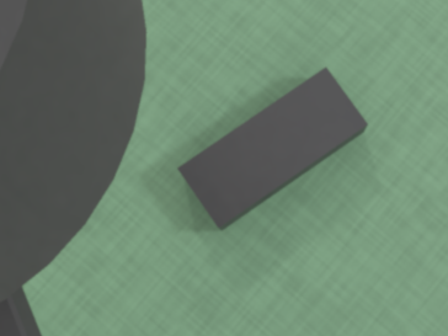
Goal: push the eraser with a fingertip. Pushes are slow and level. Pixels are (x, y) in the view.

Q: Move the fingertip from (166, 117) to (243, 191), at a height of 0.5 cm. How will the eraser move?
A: It slides, and turns counterclockwise by about 35° (seen from above).
